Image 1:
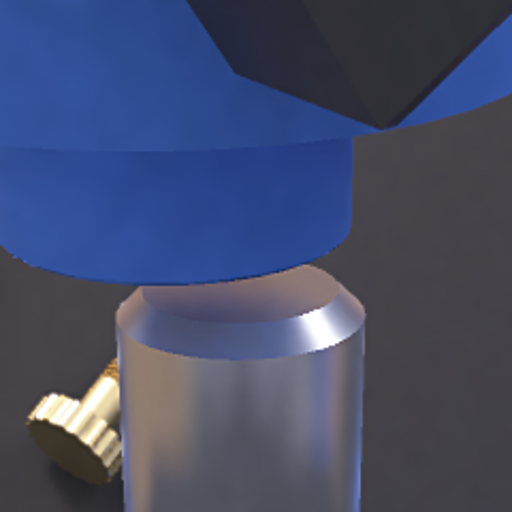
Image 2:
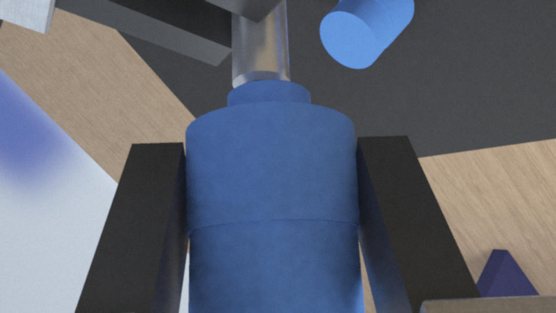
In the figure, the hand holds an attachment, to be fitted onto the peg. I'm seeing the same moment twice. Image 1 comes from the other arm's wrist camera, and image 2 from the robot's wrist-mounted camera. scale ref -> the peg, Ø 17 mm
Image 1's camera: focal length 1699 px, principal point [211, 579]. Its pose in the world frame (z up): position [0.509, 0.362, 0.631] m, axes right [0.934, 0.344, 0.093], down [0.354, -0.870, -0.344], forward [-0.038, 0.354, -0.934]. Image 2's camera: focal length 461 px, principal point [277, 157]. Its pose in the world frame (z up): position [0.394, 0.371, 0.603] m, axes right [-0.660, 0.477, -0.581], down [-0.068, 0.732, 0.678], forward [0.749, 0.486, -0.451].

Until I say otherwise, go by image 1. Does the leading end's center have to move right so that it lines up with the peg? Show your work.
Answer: Leading end at [174, 227], peg at [240, 287]
Gap along the axis ≈ 4.3 mm
Pushed straight on, it lands at [175, 289]
Its miss has a component of 64.4 px left
Scale that way ≈ 14.76 px/mm
Offset = 64.4 / 14.76 = 4.4 mm
Final answer: Yes
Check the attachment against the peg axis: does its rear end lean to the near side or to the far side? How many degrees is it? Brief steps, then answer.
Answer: If it were straight, the attachment would be seen about 72° from end-on
It's seen about 72° from end-on
Its rear end leans 72 - 72 = 0°
Final answer: 0°
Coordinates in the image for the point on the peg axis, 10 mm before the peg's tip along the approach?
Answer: [238, 140]
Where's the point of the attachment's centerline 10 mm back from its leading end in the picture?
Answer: [169, 74]
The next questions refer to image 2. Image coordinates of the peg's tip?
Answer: [261, 89]
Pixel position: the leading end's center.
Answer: [268, 97]
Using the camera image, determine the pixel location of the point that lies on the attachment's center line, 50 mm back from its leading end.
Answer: [275, 279]
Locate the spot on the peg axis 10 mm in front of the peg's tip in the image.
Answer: [262, 121]
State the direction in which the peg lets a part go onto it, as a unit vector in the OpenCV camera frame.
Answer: [-0.04, -0.96, 0.29]
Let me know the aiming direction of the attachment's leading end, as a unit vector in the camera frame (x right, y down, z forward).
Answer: [-0.04, -0.96, 0.29]
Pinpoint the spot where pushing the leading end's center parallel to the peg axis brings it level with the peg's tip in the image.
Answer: [268, 83]
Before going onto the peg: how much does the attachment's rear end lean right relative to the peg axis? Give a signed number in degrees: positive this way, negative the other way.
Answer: 0
